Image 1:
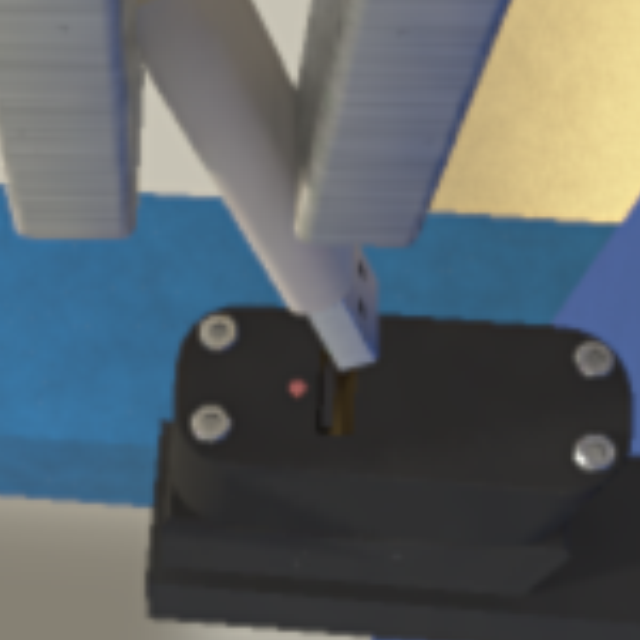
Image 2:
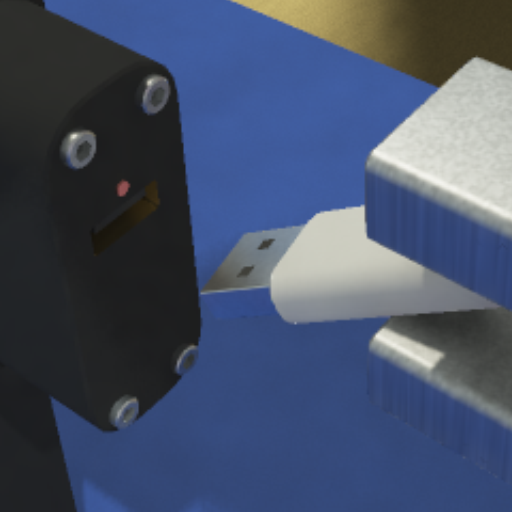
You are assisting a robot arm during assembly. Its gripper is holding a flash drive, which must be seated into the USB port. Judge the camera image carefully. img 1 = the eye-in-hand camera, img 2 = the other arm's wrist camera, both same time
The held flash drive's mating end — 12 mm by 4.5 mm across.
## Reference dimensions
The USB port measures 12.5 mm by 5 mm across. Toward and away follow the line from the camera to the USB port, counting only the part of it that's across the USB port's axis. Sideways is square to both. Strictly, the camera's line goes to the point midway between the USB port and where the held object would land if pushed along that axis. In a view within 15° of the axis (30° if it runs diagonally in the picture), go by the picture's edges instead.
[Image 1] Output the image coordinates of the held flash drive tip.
(359, 325)
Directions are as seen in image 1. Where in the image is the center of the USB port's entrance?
(336, 391)
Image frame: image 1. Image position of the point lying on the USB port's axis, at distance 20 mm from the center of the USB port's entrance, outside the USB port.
(362, 317)
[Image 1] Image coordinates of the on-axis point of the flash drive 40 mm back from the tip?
(209, 51)
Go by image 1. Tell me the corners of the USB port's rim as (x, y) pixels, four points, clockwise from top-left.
(320, 348), (357, 350), (353, 436), (315, 433)
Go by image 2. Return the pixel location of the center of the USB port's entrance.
(125, 217)
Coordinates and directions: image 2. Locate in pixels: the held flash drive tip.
(229, 276)
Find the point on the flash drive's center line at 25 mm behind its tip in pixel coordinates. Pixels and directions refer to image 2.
(394, 257)
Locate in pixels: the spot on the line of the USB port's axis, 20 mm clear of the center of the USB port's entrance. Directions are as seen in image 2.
(241, 283)
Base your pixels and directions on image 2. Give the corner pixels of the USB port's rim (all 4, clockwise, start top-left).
(90, 229), (155, 178), (159, 206), (95, 257)
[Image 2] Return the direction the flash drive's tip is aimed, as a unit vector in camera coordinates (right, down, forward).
[-0.73, 0.08, 0.68]
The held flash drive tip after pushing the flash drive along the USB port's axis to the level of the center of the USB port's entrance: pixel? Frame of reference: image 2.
(125, 217)
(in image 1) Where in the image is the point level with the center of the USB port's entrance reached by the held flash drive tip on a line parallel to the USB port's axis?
(336, 391)
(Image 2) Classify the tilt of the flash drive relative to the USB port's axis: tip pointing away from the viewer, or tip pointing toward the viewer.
away
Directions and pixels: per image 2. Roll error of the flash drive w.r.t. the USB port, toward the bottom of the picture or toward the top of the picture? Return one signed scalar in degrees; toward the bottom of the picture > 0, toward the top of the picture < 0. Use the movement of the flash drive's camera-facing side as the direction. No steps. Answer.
+2.7
